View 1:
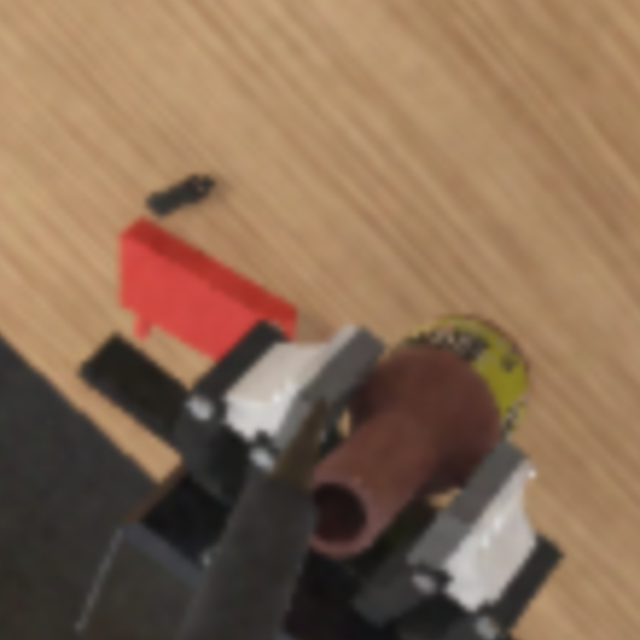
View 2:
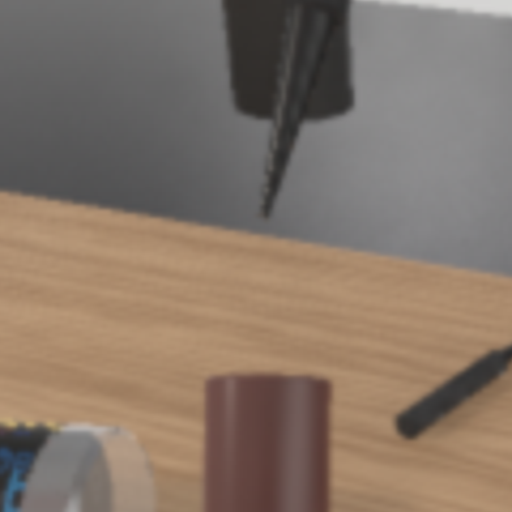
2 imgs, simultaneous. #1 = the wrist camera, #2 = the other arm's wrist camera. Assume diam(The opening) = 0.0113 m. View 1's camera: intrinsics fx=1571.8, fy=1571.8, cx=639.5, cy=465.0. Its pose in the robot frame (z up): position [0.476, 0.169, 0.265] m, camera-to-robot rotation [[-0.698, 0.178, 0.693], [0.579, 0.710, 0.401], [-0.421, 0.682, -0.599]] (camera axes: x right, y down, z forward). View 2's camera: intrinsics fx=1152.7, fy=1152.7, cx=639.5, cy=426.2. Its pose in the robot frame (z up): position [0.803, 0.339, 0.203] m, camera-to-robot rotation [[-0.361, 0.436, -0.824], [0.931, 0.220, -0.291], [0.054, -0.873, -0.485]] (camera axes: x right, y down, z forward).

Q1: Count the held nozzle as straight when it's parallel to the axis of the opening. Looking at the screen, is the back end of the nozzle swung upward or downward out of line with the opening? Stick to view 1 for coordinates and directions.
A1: downward
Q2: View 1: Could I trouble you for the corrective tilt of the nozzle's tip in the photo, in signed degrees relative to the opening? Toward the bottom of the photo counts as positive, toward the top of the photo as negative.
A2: +8.3°
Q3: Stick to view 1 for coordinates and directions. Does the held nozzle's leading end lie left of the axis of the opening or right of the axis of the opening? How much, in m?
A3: right, 0.0098 m
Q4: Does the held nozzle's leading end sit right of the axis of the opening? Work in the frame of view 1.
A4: yes
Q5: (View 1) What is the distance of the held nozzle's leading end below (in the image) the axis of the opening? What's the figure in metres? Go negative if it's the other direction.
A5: -0.0284
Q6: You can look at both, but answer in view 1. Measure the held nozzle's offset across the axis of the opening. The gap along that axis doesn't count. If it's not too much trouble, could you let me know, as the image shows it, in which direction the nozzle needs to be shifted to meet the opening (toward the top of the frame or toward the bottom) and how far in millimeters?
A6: Toward the bottom of the frame, 28.4 mm
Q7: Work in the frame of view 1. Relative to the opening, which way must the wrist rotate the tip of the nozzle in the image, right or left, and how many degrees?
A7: Right, 10.1 degrees
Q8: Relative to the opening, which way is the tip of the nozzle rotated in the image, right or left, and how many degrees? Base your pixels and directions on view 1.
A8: Left, 10.1 degrees
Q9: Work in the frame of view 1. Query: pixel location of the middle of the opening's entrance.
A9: (334, 514)
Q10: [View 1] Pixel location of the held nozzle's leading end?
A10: (321, 401)
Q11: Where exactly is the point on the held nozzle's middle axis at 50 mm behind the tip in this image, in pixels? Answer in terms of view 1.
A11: (249, 584)
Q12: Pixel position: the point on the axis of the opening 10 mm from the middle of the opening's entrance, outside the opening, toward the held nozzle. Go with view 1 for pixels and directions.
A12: (313, 535)
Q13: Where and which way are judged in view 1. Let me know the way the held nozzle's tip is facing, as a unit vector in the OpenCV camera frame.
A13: [-0.01, -0.46, 0.89]
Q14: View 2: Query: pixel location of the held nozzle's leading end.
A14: (263, 217)
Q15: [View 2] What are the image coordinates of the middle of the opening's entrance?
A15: (269, 379)
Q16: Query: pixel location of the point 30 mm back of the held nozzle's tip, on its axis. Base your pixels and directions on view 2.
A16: (309, 29)
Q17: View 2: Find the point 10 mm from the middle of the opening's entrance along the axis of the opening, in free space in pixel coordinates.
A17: (270, 301)
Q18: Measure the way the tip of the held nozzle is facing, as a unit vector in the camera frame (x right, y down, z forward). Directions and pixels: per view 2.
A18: [-0.22, 0.97, -0.04]
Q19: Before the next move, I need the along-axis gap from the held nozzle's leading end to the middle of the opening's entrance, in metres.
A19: 0.0274 m
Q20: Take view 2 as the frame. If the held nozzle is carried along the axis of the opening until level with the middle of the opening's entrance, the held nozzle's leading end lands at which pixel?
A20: (261, 396)
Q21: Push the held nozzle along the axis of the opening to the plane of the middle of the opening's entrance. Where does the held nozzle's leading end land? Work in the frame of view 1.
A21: (381, 352)
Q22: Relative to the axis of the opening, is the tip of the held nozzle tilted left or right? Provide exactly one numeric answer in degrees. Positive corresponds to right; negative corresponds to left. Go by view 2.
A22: -12.4
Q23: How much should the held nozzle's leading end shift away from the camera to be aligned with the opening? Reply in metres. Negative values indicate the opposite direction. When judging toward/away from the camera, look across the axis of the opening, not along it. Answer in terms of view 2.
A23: -0.0301
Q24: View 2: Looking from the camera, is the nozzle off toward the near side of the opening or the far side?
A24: Far side
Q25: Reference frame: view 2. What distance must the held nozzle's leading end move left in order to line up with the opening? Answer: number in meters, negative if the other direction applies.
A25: -0.0009
